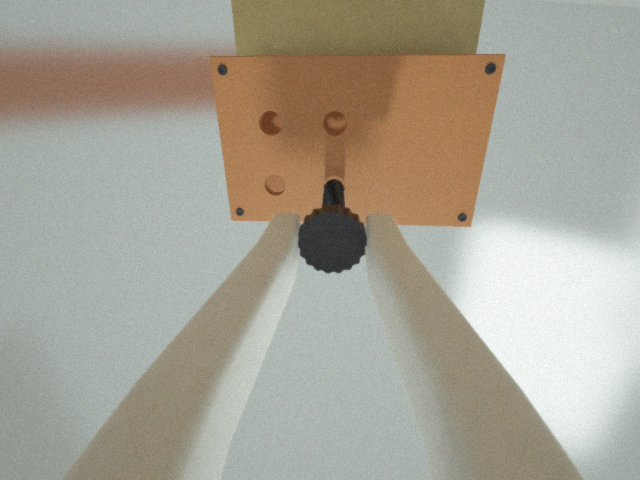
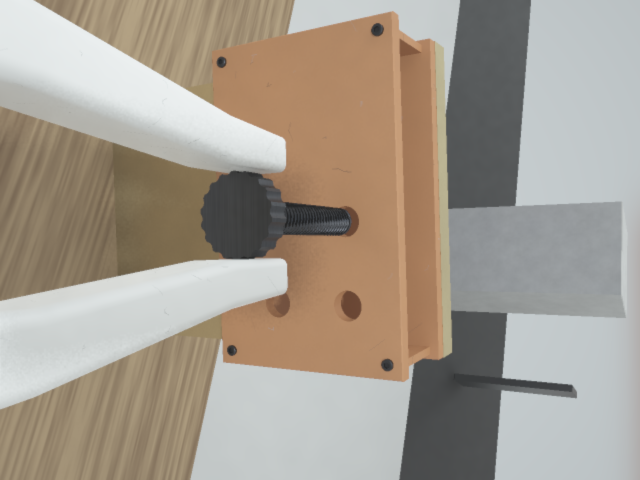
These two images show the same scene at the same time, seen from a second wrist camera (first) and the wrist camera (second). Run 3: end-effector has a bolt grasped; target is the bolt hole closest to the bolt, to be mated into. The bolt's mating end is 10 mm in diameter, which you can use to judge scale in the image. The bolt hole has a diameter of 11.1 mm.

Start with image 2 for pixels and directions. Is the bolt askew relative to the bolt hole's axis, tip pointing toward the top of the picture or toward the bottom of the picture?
Down
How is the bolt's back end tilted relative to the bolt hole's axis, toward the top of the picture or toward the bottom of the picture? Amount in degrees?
Up, 2.3°
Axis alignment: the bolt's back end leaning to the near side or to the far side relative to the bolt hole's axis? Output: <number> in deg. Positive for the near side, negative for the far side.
0.0
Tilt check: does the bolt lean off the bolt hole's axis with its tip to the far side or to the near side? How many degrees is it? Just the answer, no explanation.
0.0°
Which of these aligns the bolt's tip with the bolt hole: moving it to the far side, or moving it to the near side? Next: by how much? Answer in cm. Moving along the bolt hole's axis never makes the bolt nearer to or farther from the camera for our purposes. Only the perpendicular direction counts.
Near side, 0.02 cm
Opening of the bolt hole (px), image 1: (334, 186)
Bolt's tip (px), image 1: (334, 188)
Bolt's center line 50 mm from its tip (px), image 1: (332, 232)
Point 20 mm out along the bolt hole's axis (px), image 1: (332, 200)
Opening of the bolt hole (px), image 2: (345, 221)
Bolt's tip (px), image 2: (339, 221)
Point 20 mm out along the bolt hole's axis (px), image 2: (316, 222)
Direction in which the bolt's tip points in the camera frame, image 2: [0.50, 0.00, 0.87]
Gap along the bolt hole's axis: 0.37 cm
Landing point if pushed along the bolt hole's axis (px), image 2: (344, 221)
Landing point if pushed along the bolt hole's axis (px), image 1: (334, 185)
